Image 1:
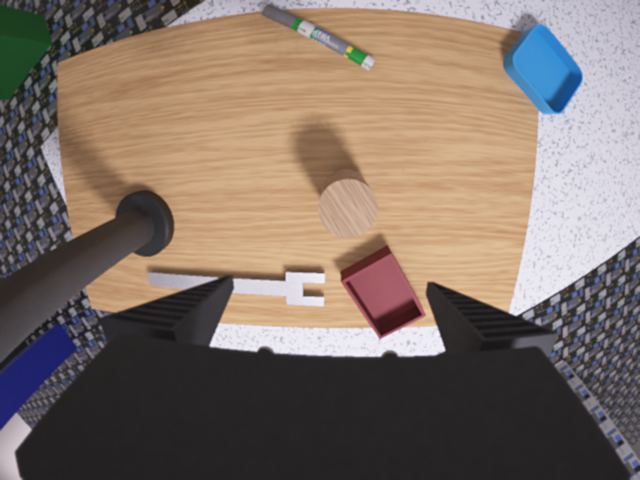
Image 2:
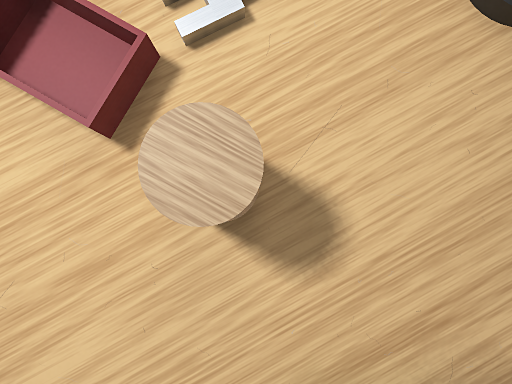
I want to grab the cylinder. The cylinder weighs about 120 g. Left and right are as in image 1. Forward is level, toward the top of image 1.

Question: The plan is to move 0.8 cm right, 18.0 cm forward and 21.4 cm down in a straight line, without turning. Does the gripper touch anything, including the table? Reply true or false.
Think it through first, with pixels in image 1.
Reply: Path of the gripper's tip: [330, 286] to [340, 38]
Height above the table: 23.5 cm to 2.1 cm
Nothing is in the way.
Answer: false
